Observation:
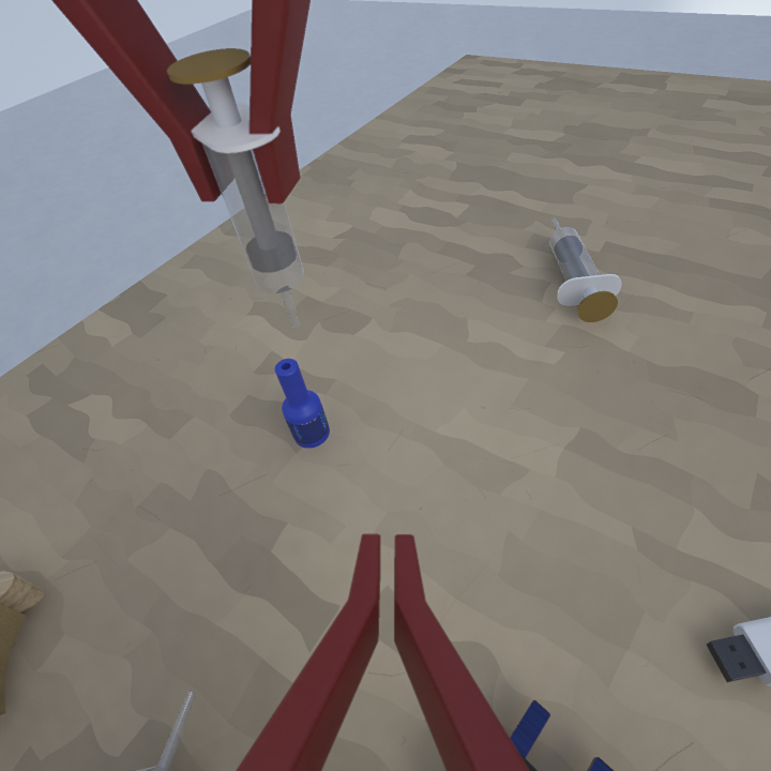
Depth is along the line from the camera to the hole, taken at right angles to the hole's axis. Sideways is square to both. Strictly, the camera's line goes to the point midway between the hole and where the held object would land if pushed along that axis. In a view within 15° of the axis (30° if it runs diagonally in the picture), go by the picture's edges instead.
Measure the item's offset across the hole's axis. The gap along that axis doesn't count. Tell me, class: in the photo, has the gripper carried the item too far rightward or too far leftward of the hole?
It has carried it too far rightward.
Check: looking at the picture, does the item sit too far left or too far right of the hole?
Too far right
